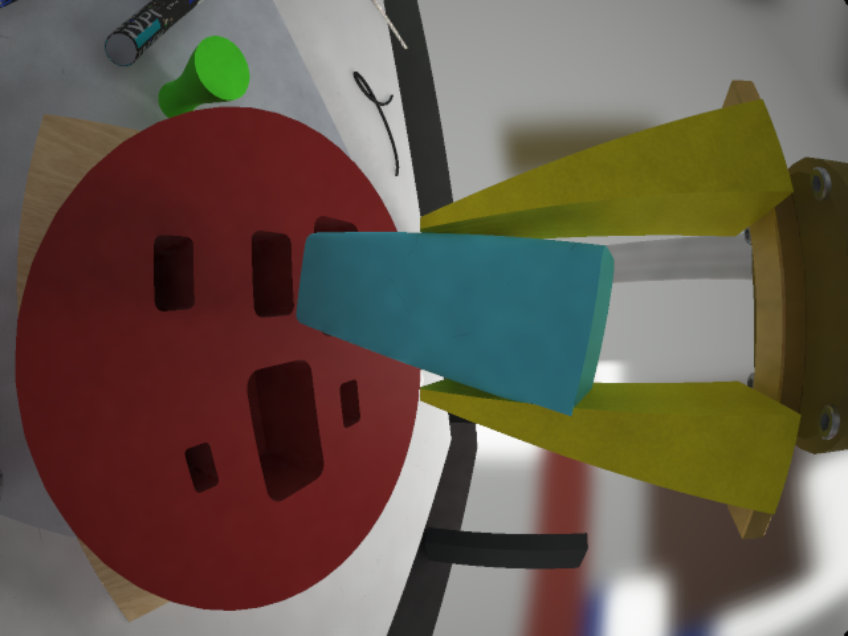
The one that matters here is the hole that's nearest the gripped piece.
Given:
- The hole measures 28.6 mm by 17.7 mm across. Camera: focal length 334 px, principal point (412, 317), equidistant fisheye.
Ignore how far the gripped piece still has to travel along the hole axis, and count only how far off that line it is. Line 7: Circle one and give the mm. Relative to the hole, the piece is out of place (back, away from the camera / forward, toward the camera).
Back, away from the camera, 6 mm
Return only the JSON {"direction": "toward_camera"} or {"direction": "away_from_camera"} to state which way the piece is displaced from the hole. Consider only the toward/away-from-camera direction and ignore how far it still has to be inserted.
{"direction": "away_from_camera"}
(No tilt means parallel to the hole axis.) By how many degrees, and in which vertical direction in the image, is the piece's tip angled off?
9° up
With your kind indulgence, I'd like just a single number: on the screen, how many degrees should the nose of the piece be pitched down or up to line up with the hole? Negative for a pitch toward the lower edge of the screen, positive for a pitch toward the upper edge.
-9°
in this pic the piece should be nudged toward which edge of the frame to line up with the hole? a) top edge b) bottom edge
a
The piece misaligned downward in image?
Yes
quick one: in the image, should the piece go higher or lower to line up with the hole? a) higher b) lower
a
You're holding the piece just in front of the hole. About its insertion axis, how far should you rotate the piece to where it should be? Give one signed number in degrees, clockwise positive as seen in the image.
-4°
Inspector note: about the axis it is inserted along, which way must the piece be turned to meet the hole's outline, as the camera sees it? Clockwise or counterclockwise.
counterclockwise
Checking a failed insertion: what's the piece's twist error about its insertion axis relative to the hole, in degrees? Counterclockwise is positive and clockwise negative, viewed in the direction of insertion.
-4°
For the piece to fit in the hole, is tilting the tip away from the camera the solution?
No
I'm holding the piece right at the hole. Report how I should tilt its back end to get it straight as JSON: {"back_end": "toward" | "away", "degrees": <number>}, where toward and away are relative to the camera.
{"back_end": "away", "degrees": 16}
